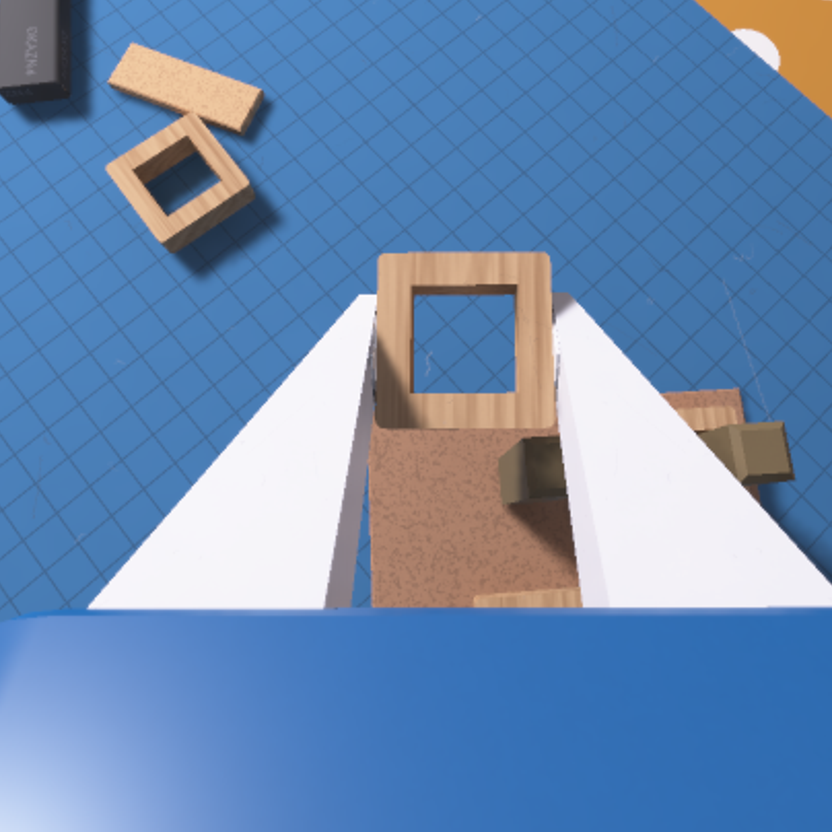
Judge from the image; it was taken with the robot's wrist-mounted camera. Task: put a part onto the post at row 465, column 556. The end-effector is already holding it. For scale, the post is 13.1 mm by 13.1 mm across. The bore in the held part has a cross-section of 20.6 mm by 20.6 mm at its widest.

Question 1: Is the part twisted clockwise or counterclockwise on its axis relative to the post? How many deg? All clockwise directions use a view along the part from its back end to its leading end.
Clockwise, 3°

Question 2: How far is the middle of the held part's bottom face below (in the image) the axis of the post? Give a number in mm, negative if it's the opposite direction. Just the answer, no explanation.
-22.4

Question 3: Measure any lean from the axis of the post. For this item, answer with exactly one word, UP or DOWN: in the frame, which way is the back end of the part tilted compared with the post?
DOWN

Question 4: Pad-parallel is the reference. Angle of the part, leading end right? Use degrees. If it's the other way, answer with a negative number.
0

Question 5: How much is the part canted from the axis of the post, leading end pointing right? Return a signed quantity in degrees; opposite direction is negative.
3

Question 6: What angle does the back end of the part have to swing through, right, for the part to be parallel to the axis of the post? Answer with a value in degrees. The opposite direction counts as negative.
3
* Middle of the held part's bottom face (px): (464, 344)
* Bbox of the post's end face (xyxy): [532, 441, 580, 489]
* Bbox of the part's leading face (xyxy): [381, 264, 549, 429]
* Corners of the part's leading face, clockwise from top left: (383, 265), (544, 264), (549, 428), (381, 429)
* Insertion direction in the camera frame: [-0.04, 0.32, 0.95]
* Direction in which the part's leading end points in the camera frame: [0.01, 0.22, 0.98]
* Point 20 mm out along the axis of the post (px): (573, 457)

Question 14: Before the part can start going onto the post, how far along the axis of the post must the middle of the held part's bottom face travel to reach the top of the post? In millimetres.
Hard to tell from nearly end-on: about 16 to 35 mm. A look from the side would help.
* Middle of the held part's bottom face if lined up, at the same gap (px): (572, 458)
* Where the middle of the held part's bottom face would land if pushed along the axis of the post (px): (460, 363)
